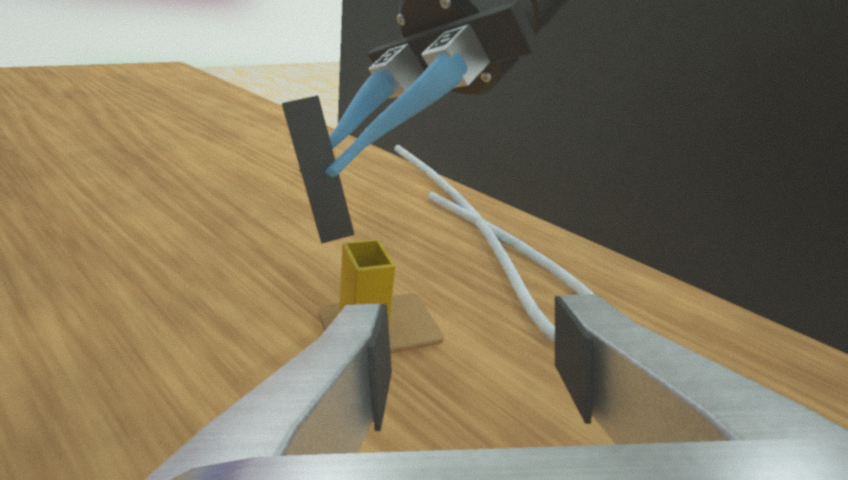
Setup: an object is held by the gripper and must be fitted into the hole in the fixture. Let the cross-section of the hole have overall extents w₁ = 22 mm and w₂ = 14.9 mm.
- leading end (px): x=335, y=233
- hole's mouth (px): x=368, y=253
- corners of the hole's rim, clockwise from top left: x=346, y=243, x=376, y=240, x=391, y=264, x=359, y=267
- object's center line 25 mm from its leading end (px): x=320, y=177
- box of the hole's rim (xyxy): [346, 240, 391, 267]
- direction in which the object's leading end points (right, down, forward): [0.20, 0.93, 0.31]
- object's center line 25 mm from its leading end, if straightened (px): x=337, y=179
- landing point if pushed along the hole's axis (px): x=334, y=258
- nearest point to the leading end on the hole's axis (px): x=370, y=228

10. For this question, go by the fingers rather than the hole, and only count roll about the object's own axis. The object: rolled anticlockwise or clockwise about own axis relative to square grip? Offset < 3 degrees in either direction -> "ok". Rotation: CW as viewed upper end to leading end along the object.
clockwise

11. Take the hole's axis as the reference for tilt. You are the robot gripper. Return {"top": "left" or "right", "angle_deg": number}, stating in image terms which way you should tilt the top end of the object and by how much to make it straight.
{"top": "right", "angle_deg": 17}

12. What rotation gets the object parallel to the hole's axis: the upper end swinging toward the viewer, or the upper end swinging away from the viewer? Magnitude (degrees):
12 degrees toward

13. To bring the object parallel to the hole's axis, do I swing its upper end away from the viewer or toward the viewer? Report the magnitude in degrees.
12 degrees toward

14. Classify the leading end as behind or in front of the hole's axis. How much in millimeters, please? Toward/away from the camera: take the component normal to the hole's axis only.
6 mm in front

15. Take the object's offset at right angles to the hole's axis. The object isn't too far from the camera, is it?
No, it isn't.
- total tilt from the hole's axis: 21 degrees
